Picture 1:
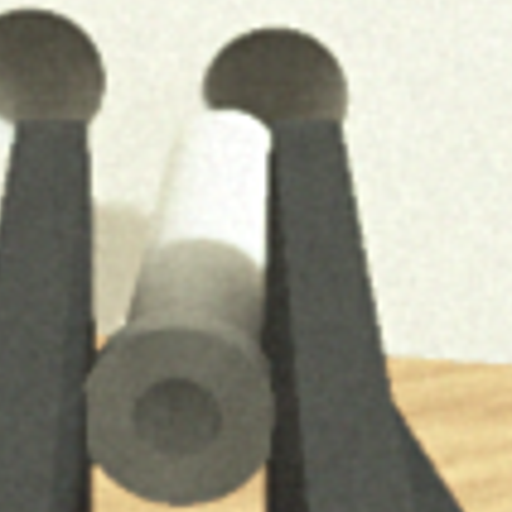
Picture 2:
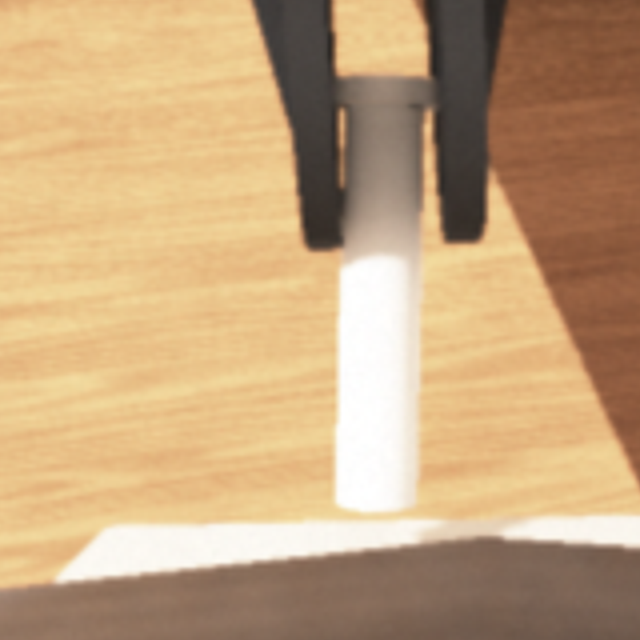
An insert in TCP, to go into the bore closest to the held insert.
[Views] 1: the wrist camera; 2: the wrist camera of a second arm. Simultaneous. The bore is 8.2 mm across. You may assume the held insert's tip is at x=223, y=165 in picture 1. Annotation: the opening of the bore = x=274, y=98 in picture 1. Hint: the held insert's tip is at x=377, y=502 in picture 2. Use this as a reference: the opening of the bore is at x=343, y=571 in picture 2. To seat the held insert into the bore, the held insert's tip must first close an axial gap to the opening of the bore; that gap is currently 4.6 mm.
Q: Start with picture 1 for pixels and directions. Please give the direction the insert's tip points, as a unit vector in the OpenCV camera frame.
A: [0.08, -0.38, 0.92]
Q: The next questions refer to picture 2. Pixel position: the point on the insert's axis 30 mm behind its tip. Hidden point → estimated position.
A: x=385, y=112
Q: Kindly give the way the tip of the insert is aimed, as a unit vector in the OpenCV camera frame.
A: [-0.02, 1.00, 0.06]
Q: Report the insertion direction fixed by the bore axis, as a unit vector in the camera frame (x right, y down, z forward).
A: [0.04, 0.99, 0.11]
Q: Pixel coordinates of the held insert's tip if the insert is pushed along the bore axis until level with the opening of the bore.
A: x=379, y=560
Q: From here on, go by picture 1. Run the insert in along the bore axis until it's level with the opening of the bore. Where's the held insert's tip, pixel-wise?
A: x=223, y=142
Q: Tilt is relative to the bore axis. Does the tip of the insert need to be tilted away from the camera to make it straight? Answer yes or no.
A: yes
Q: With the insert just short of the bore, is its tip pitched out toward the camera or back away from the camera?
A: Out toward the camera
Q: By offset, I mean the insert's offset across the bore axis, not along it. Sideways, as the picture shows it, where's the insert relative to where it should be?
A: Too far left
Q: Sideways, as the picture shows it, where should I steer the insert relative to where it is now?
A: Further right
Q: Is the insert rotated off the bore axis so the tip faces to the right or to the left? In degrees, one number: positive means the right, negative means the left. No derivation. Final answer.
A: 4
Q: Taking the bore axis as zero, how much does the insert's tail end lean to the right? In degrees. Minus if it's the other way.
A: -4
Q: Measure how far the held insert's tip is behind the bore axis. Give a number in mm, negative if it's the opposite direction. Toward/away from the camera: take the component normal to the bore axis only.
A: 2.4
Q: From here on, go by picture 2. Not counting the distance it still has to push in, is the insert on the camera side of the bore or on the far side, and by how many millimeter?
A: On the far side, 2.5 mm.
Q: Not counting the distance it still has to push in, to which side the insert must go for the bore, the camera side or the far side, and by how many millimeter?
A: To the camera side, 2.5 mm.
